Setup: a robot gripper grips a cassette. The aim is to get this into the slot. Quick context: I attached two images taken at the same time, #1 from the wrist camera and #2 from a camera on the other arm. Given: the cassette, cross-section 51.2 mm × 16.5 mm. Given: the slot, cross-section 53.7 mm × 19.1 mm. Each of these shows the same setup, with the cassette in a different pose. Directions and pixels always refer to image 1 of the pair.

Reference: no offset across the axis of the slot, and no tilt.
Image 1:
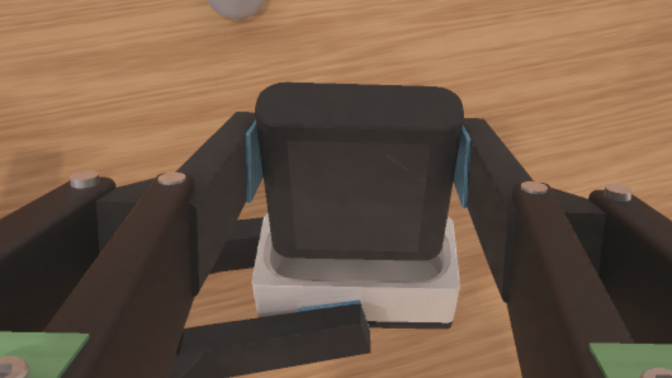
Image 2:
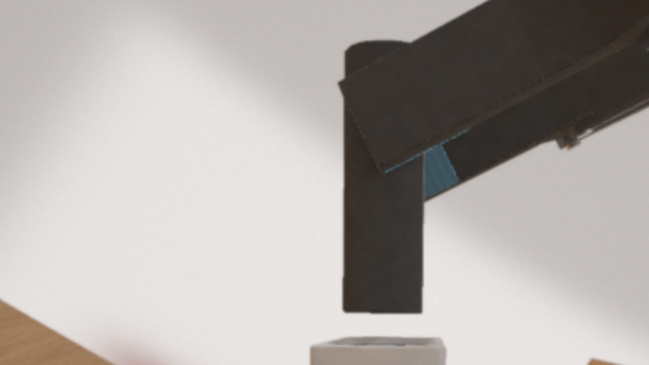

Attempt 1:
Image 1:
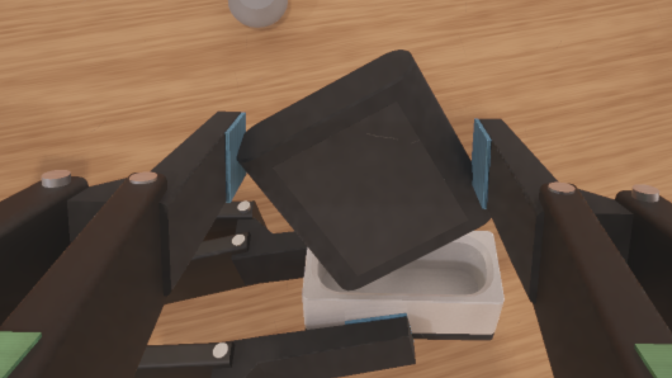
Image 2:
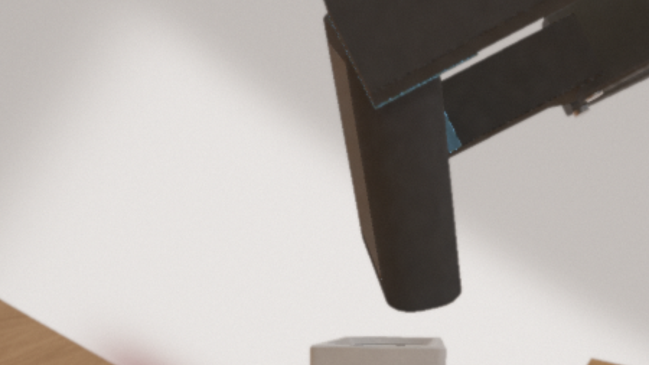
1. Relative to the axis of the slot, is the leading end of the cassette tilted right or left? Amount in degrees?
Right, 30°

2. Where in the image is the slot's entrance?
x=402, y=262

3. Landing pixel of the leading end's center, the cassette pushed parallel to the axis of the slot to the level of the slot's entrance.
x=410, y=275

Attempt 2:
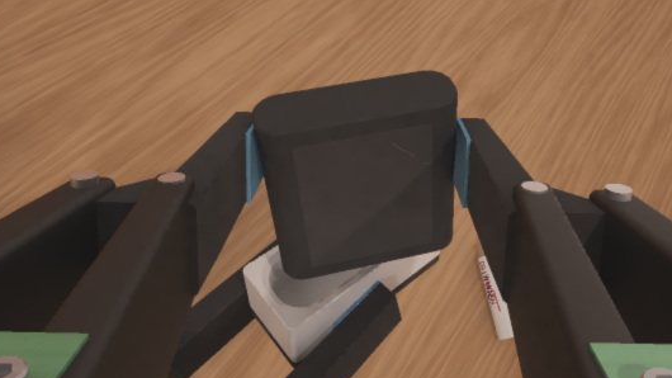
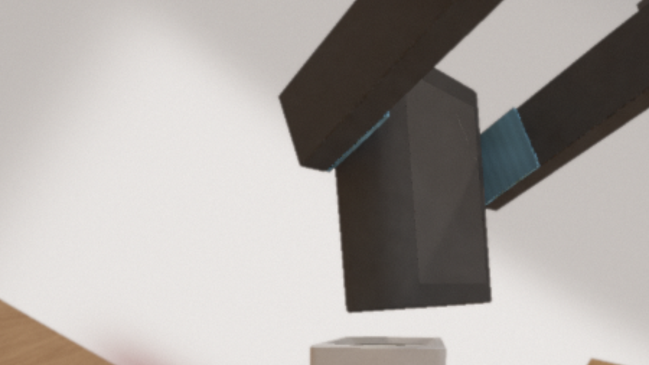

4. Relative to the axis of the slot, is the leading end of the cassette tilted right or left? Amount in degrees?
Right, 3°

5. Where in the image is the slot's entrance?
x=348, y=241

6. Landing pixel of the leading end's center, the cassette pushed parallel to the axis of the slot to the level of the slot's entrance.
x=367, y=259

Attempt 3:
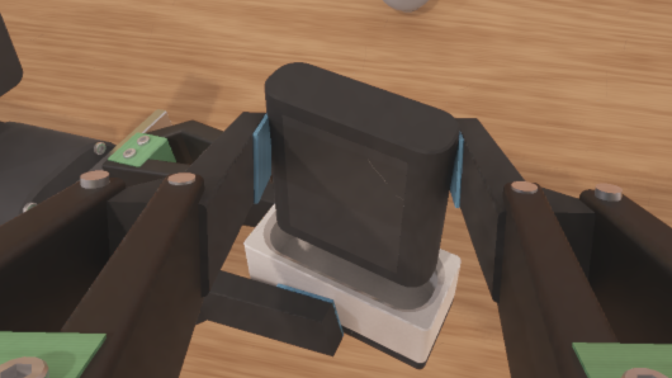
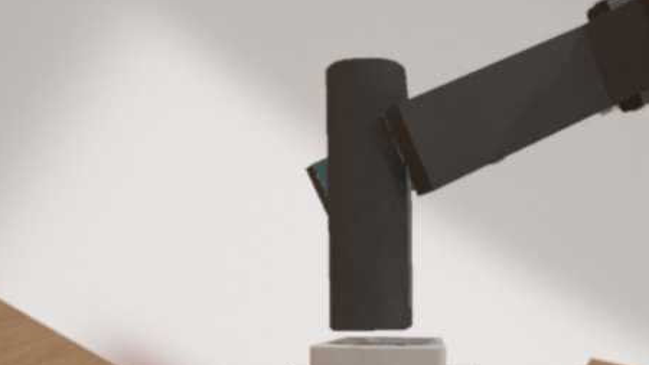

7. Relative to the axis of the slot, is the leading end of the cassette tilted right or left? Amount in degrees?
Left, 1°

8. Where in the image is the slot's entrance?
x=352, y=250

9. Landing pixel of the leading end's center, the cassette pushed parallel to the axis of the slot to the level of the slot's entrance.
x=354, y=243

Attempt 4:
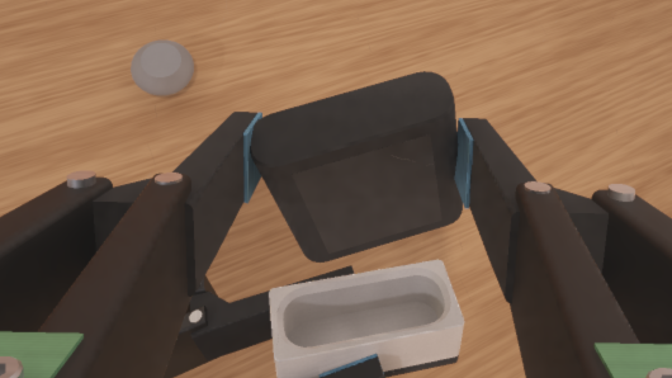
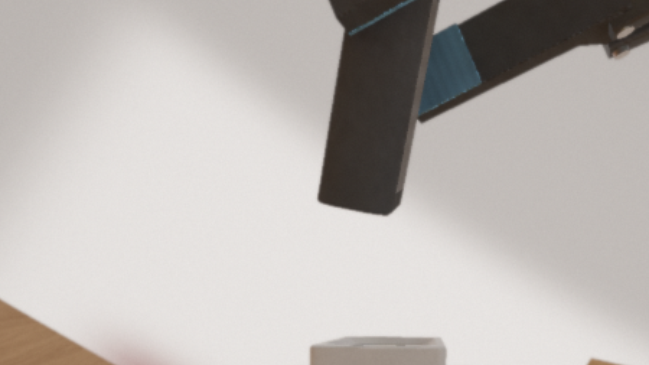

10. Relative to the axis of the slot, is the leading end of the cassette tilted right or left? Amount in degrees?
Right, 9°

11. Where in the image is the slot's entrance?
x=365, y=305

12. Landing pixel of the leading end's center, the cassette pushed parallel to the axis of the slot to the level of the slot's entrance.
x=379, y=285

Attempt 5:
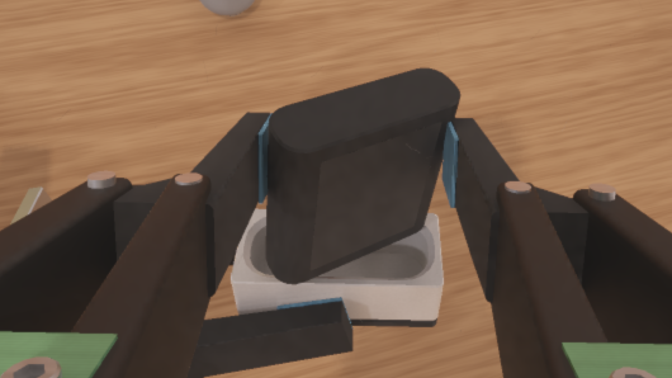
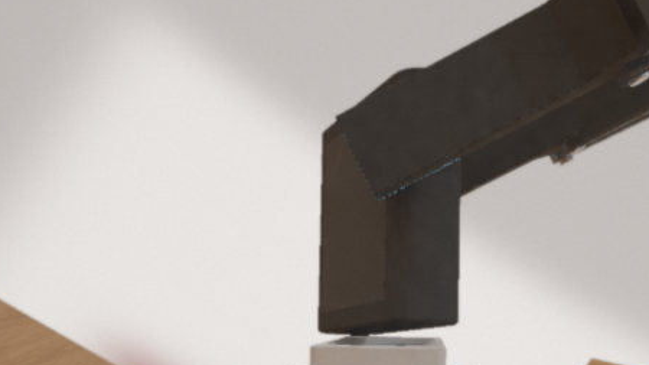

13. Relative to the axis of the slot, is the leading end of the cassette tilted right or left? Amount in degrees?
Left, 6°

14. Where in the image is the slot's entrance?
x=339, y=245

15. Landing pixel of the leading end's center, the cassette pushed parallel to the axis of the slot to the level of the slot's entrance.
x=349, y=241
